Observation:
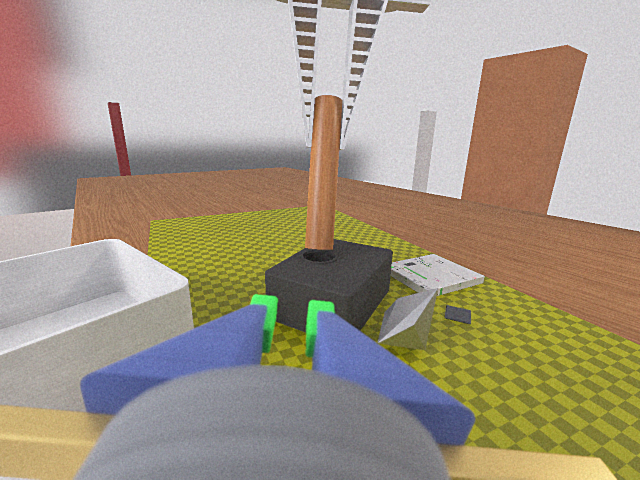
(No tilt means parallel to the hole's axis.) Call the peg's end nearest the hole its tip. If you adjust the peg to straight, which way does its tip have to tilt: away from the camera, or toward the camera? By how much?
Away from the camera, 16 degrees
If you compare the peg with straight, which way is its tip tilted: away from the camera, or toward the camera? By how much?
Toward the camera, 16 degrees
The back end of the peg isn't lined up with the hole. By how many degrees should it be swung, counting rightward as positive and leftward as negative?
-2°
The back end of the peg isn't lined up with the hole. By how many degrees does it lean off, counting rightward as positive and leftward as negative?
+2°
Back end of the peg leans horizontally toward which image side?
Right
